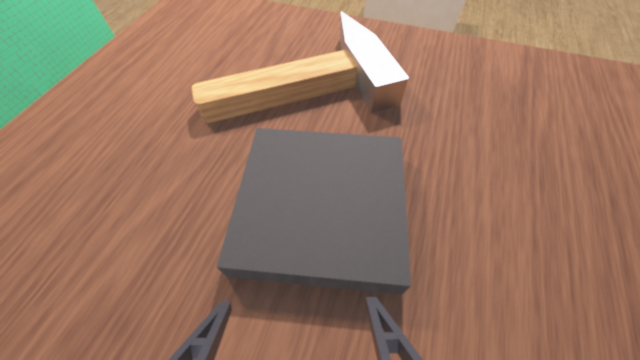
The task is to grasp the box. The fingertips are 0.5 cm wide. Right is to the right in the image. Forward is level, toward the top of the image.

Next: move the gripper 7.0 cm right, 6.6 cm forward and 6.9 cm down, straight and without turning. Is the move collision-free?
No.

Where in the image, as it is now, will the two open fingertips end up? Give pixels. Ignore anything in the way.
[365, 227] and [442, 225]

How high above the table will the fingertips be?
-0.4 cm
